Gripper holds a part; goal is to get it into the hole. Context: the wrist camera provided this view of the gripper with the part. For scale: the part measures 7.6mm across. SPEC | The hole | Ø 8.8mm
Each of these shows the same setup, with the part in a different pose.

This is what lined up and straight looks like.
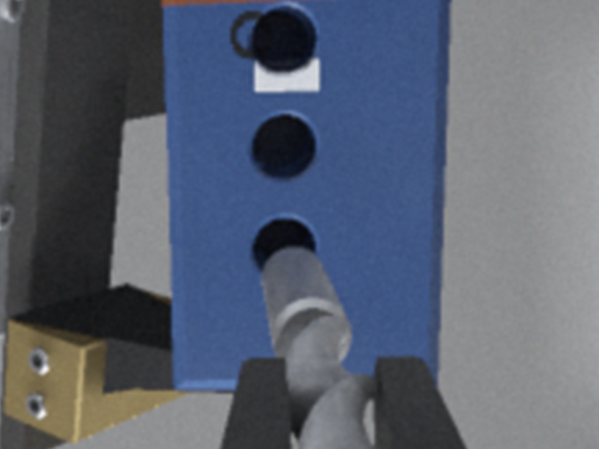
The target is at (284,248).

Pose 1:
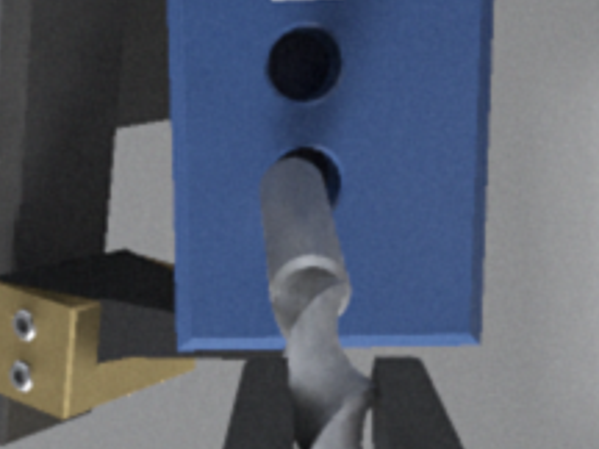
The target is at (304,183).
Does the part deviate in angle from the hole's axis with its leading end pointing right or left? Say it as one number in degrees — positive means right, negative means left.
-1

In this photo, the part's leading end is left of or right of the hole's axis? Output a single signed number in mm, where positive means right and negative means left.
-2

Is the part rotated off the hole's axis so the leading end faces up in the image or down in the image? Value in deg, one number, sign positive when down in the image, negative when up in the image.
-15

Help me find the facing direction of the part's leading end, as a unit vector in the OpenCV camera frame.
[0.07, -0.47, 0.88]

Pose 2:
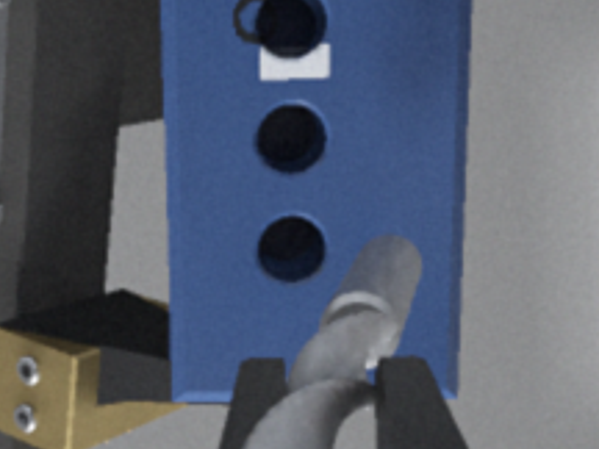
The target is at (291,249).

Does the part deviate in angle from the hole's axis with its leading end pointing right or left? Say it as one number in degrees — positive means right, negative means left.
+13

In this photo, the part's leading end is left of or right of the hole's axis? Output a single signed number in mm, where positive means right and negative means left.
+11

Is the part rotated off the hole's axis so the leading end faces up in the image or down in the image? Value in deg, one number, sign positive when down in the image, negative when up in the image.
-3

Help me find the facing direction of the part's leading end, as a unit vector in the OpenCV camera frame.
[0.32, -0.28, 0.90]

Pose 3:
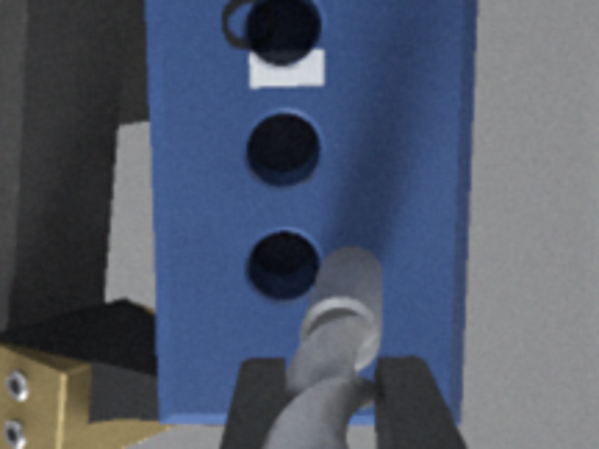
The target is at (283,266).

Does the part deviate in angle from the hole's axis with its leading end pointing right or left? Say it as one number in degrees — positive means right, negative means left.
+6

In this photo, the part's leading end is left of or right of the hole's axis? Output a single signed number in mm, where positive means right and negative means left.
+8

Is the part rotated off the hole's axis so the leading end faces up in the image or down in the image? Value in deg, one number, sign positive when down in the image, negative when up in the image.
0

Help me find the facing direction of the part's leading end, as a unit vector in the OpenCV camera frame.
[0.23, -0.26, 0.94]

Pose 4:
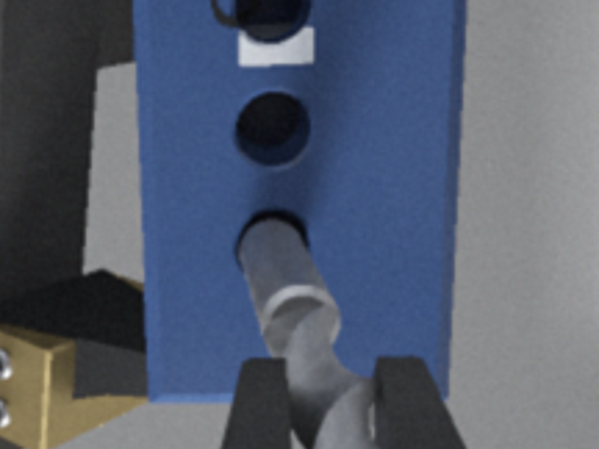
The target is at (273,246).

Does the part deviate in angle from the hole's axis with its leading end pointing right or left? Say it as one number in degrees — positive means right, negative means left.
-3

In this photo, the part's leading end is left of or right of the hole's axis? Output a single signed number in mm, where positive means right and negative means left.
0

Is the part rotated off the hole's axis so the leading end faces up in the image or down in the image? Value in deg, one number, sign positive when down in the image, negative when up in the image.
-1

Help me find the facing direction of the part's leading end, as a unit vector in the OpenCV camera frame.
[0.03, -0.32, 0.95]

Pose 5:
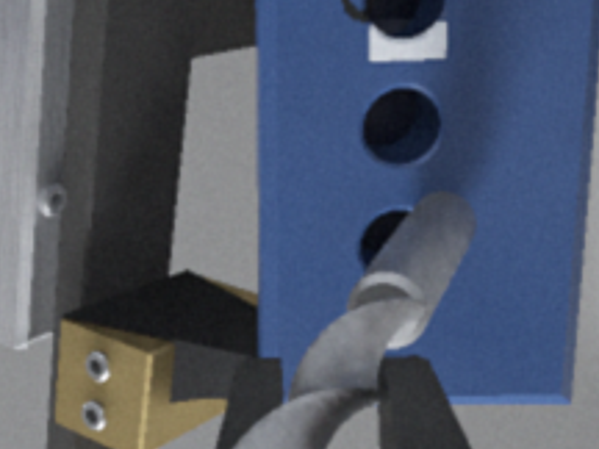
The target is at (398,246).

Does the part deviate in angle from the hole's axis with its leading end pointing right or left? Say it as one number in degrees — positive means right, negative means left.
+20

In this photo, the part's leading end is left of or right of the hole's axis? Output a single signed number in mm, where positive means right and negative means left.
+5

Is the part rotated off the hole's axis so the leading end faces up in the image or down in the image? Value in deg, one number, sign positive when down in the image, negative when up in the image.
-6

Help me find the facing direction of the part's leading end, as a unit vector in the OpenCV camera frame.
[0.42, -0.38, 0.82]

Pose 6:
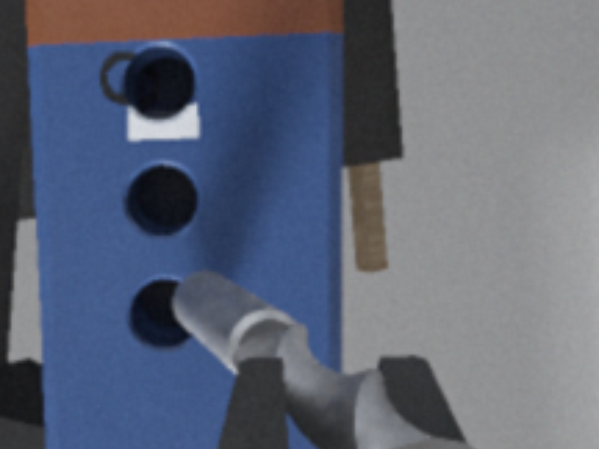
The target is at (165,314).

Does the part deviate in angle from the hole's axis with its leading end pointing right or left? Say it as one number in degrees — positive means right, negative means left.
-13

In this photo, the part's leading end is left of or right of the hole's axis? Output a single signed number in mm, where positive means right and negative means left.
+5

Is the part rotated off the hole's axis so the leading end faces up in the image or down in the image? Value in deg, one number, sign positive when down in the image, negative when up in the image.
-1

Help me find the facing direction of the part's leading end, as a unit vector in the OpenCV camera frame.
[-0.14, -0.20, 0.97]
